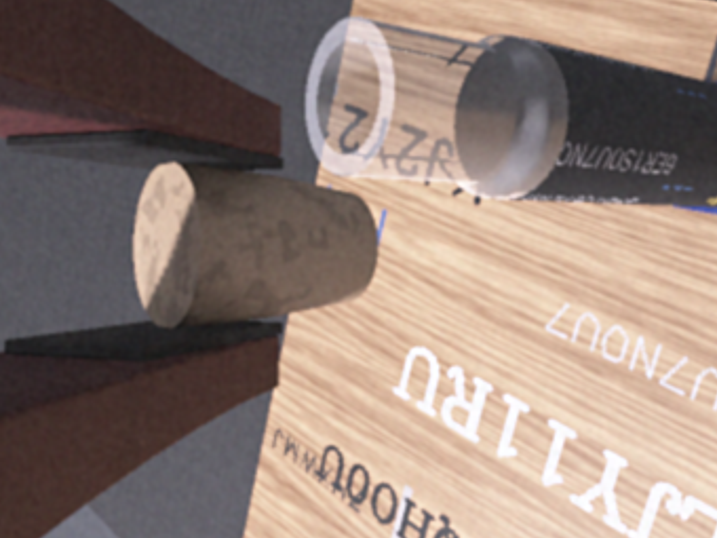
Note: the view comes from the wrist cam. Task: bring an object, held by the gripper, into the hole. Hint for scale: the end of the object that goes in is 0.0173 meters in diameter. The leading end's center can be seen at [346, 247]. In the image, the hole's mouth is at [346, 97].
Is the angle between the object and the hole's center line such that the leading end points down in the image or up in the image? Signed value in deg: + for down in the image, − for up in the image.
1

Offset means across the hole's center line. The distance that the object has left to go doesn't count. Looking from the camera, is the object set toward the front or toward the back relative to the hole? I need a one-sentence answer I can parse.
It is set toward the front.

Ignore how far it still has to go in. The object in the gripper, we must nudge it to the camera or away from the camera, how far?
Away from the camera, 17.2 mm.

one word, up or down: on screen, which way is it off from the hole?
down

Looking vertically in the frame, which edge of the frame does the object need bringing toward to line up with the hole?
The top edge
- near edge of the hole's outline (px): [380, 95]
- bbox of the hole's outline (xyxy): [316, 39, 380, 154]
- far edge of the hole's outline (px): [316, 98]
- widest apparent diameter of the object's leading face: 109 px
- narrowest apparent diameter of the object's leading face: 62 px
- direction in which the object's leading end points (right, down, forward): [0.73, 0.02, 0.68]

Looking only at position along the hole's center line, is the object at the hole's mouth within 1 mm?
no
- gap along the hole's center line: 10.2 mm
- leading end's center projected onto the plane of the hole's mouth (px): [408, 246]
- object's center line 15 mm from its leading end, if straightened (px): [238, 248]
